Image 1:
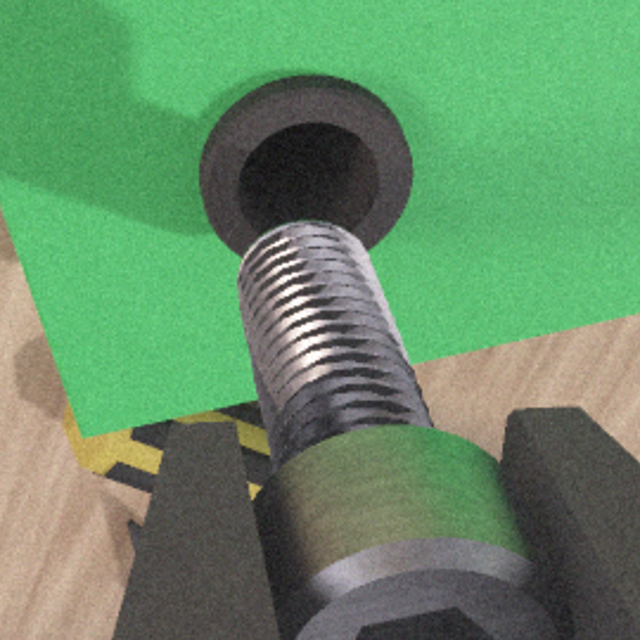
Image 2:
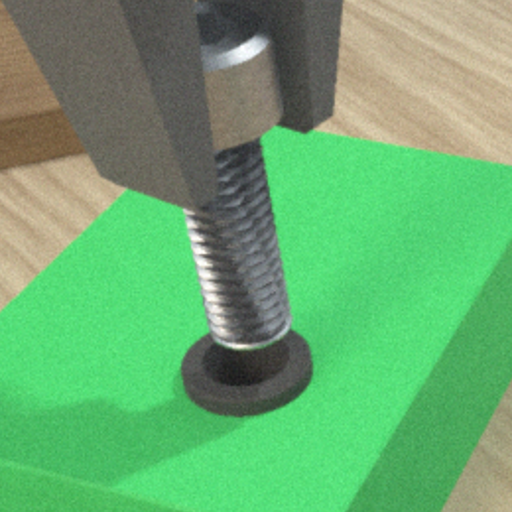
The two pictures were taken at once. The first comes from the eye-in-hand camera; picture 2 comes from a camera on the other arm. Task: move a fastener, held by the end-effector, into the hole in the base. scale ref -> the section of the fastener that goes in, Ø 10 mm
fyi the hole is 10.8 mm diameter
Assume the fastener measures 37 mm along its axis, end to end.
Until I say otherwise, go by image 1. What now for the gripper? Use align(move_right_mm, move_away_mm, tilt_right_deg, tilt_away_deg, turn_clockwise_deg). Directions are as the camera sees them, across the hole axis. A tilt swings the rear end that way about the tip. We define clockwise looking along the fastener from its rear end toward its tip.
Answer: align(2.3, -2.8, 0, 2, 0)
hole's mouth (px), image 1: (308, 186)
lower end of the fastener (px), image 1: (302, 275)
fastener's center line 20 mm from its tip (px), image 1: (353, 448)
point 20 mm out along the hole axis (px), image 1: (357, 339)
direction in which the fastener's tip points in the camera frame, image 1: [-0.03, -0.50, 0.87]
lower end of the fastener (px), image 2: (251, 326)
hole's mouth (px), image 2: (245, 358)
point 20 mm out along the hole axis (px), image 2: (221, 222)
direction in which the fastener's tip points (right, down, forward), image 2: [0.02, 0.76, 0.65]
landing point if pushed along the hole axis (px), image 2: (259, 373)
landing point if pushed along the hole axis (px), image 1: (288, 225)

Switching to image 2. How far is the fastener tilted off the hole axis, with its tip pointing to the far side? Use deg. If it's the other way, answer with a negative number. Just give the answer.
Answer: -1

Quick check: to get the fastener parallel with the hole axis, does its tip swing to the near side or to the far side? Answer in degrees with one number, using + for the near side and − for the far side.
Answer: -1
